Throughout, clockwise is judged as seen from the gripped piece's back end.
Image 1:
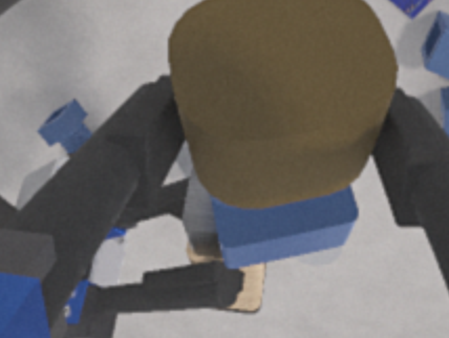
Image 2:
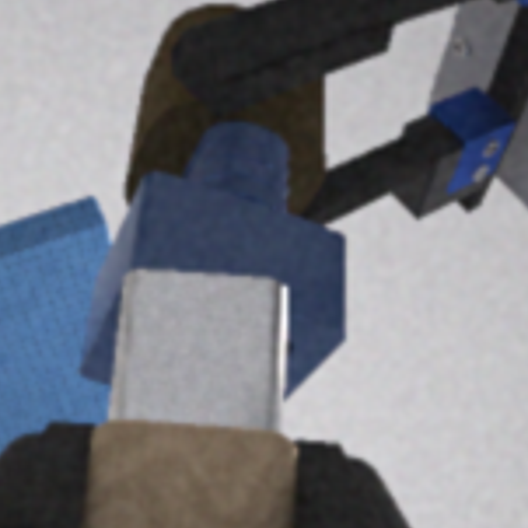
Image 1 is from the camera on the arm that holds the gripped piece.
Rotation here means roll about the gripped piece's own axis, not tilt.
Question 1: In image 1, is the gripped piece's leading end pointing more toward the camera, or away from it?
Away
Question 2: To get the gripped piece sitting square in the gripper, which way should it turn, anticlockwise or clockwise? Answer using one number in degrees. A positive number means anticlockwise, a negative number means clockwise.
-16
